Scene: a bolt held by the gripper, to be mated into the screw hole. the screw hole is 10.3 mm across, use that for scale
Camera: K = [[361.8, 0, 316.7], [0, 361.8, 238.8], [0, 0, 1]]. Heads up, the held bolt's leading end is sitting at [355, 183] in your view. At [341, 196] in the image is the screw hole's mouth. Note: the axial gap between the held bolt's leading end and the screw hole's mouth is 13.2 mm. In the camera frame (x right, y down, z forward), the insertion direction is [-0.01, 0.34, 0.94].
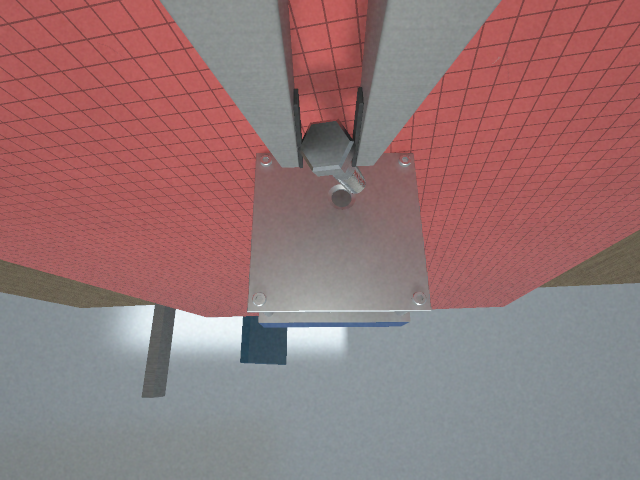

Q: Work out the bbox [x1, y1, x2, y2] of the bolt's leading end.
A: [345, 173, 365, 193]

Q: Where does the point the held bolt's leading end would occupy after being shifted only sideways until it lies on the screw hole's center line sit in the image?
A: [343, 184]

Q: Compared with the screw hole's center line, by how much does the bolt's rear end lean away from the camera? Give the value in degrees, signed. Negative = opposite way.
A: -20

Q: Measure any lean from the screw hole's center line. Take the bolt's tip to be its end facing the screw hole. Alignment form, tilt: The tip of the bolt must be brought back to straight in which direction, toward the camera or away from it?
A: The tip must be brought back 20° toward the camera.

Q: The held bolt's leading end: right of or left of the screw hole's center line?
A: Right

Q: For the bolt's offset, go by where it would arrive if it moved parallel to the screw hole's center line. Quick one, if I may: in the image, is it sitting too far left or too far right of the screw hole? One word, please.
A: right

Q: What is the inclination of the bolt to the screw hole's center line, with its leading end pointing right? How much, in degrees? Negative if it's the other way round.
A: 12

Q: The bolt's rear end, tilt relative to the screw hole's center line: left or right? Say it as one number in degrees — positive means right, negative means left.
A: -12

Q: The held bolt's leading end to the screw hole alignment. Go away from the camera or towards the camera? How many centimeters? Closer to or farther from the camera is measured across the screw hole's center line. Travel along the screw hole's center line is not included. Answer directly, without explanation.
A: Towards, 0.14 cm

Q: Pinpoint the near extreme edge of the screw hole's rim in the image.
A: [339, 205]

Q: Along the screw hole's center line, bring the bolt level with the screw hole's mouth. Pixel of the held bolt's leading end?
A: [352, 196]

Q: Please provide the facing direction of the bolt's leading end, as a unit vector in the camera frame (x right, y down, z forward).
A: [0.25, 0.05, 0.97]
